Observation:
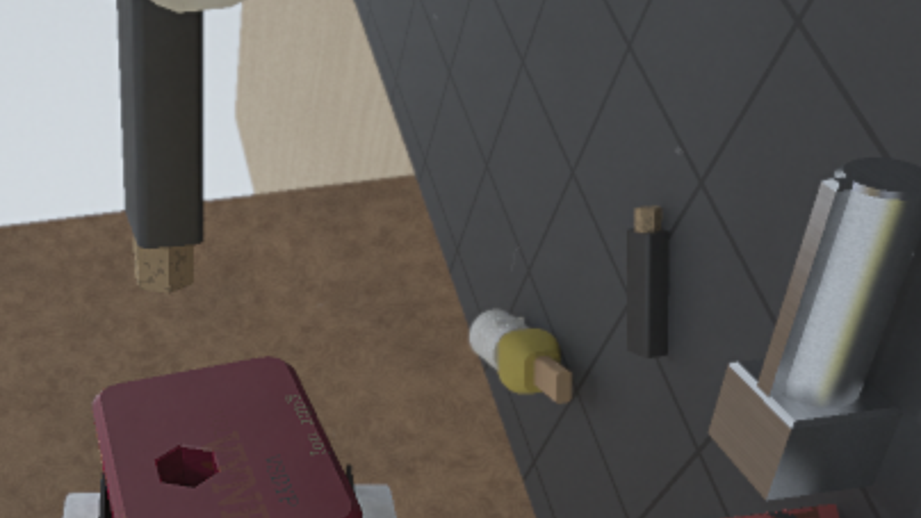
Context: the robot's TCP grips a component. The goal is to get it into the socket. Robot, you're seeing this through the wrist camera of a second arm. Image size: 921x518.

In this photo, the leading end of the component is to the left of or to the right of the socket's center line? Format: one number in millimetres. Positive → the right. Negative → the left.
-0.2
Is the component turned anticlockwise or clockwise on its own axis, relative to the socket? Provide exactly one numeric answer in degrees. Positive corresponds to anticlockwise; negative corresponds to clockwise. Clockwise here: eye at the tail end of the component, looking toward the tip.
-0.1
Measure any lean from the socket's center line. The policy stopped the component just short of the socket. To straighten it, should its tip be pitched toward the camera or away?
Its tip should be pitched away from the camera.
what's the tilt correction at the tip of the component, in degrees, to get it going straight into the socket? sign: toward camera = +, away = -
-5.0°
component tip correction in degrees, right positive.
5.1
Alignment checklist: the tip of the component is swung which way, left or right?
left
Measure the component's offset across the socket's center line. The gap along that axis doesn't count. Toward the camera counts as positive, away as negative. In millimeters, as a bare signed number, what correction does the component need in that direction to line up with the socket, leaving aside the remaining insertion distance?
1.5
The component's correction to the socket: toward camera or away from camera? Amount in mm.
Toward camera, 1.5 mm.
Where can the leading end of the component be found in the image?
[164, 280]
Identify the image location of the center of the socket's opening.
[187, 465]
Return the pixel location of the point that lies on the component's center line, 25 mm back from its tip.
[158, 13]
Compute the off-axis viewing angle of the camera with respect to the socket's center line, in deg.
49.9°
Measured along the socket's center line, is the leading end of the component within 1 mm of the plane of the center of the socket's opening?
No
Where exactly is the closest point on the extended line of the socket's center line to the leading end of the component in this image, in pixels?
[166, 287]
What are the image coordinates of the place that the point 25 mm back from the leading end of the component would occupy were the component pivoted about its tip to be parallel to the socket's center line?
[133, 22]
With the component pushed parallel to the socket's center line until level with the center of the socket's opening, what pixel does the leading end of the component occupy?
[184, 456]
